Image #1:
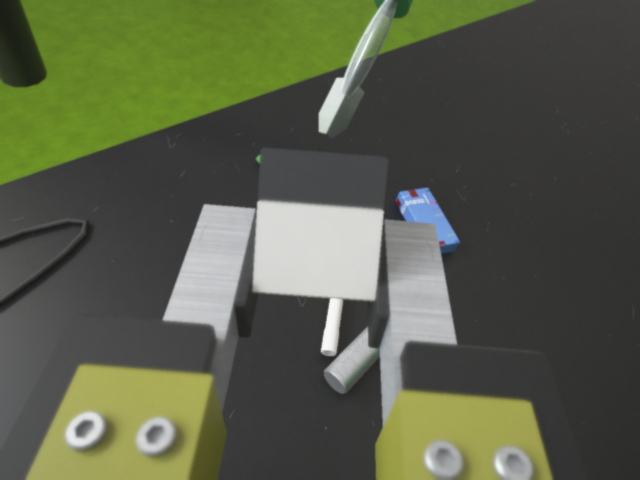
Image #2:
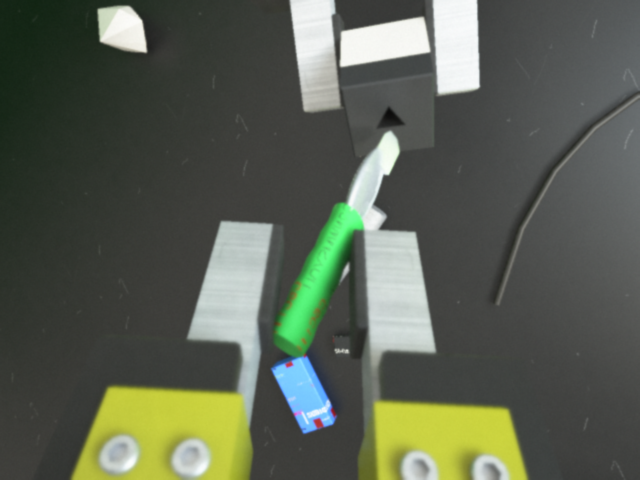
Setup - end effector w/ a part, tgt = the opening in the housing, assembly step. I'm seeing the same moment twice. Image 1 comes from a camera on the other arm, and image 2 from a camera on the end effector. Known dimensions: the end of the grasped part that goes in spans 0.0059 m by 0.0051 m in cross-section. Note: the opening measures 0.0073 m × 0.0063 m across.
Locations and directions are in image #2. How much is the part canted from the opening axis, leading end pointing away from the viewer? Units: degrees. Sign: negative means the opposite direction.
-1
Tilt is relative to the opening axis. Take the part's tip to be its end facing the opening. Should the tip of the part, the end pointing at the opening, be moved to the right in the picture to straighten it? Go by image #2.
No
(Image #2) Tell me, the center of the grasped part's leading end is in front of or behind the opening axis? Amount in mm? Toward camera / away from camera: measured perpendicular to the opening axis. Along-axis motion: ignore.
behind, 1 mm
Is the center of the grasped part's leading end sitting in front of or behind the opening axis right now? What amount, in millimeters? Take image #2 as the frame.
behind, 1 mm
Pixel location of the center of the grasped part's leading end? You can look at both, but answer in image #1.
(325, 134)
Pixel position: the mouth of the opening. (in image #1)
(323, 156)
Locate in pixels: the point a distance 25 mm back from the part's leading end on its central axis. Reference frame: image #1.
(388, 9)
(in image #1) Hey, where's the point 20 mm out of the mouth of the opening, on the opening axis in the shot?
(332, 43)
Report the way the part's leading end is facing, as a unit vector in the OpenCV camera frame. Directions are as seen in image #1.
[-0.45, 0.89, 0.10]
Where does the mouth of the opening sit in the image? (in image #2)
(390, 120)
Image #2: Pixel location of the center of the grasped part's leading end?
(391, 135)
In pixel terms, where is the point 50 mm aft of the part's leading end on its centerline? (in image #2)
(298, 320)
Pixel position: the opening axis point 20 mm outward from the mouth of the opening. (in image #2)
(394, 181)
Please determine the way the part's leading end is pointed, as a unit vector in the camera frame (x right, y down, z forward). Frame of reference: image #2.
[0.42, -0.79, 0.45]
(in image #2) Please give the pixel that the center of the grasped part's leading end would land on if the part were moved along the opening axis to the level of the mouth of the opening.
(390, 124)
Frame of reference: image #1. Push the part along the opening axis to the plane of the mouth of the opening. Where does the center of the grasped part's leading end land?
(324, 157)
